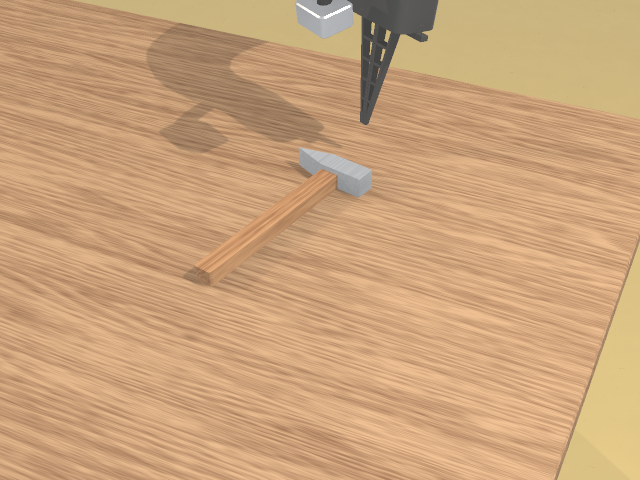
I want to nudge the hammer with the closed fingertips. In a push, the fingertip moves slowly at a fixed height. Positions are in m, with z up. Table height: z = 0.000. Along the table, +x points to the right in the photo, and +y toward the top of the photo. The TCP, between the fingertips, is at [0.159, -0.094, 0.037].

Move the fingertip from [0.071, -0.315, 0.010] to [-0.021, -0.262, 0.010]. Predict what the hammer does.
It slides, and turns clockwise by about 20° (seen from above).
